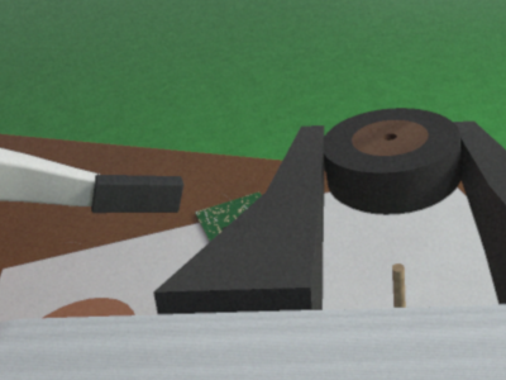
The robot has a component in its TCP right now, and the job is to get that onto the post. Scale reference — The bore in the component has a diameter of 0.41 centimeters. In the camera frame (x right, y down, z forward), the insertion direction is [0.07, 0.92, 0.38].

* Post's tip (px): (398, 267)
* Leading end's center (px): (393, 177)
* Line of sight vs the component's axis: 59°
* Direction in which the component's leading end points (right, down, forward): [0.12, 0.92, 0.38]
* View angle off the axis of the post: 51°
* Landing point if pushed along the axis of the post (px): (397, 262)
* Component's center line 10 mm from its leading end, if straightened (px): (392, 146)

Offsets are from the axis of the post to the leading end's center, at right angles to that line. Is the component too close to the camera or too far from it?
Too far

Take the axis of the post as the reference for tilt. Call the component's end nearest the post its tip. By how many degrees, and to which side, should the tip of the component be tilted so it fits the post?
3° to the left
